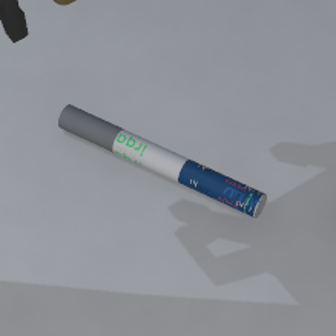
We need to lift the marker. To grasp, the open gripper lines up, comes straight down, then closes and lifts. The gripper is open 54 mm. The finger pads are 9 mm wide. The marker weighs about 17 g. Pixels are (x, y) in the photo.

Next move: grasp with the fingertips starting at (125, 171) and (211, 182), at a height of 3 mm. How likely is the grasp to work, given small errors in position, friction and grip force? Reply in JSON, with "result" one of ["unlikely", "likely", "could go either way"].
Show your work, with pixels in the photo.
Way in: a finger hits the marker at (211, 176).
Answer: {"result": "unlikely"}
